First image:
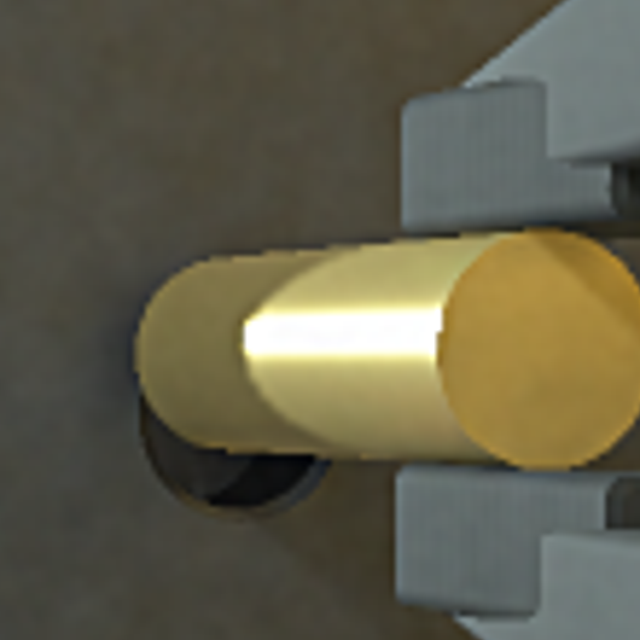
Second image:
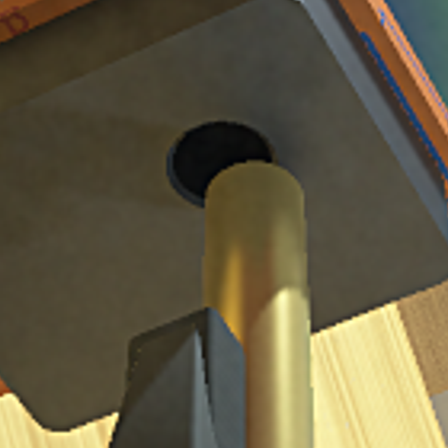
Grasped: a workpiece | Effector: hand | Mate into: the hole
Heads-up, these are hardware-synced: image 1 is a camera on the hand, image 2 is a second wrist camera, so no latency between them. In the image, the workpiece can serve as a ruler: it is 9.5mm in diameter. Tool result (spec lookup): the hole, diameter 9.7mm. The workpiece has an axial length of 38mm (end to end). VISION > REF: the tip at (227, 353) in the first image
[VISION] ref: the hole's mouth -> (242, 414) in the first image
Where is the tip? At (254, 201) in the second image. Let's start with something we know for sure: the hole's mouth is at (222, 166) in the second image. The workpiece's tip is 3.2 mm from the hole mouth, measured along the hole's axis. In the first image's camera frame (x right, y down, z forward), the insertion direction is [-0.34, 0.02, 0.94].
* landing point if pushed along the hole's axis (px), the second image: (254, 180)
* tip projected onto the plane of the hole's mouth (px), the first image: (206, 354)
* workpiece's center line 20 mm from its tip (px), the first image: (377, 351)
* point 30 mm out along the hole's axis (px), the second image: (221, 385)
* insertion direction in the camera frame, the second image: [0.00, -0.51, 0.86]
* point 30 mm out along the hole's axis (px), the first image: (474, 421)
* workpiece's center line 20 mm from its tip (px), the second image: (256, 345)
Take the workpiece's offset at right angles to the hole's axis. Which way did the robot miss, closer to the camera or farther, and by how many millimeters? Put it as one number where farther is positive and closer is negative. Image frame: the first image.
-1.9 mm
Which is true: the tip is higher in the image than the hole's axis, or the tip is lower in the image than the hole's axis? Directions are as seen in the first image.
higher
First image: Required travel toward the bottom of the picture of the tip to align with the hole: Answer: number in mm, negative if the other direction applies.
3.0
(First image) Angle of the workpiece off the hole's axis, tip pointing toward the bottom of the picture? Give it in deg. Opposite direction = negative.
0
